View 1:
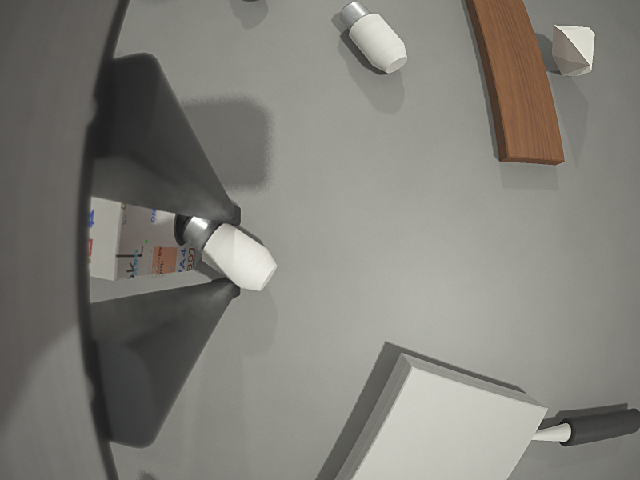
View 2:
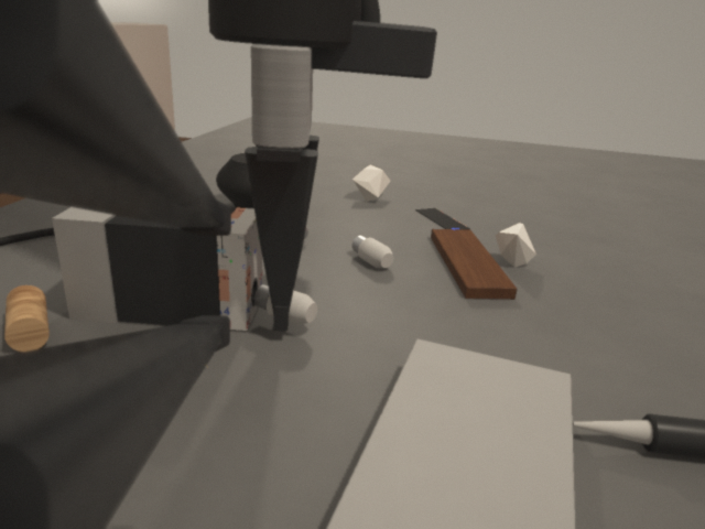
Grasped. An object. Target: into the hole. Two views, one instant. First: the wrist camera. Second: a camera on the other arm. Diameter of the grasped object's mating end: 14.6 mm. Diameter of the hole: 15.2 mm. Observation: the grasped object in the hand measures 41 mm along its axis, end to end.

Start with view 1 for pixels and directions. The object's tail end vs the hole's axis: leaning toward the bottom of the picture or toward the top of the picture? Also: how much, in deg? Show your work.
Tip at [190, 224]
30 mm back along its center line: [246, 263]
If it were straight, that would be at [258, 230]
The difference has a component of 33.5 px toward the bottom of the picture
At about 2.47 px/mm, that's 33.5 / 2.47 = 13.6 mm
Its tail end leans asin(13.6 / 30) = 27° that way, so its tip points toward the top of the picture
Answer: Down, 27 degrees

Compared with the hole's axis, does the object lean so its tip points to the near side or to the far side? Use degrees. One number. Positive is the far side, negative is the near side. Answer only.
2
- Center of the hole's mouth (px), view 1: [183, 223]
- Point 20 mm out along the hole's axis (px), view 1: [227, 227]
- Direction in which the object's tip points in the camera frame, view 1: [-0.84, -0.54, 0.05]
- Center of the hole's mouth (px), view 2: [254, 292]
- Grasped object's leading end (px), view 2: [258, 295]
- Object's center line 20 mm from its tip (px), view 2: [283, 303]
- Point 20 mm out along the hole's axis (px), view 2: [286, 294]
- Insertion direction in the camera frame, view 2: [-1.00, -0.08, 0.03]
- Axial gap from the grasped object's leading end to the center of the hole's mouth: 2.5 mm
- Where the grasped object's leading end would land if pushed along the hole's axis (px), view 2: [254, 294]
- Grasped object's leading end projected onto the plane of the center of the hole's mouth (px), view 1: [185, 223]

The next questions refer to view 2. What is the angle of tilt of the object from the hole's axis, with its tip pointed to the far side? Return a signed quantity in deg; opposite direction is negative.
25
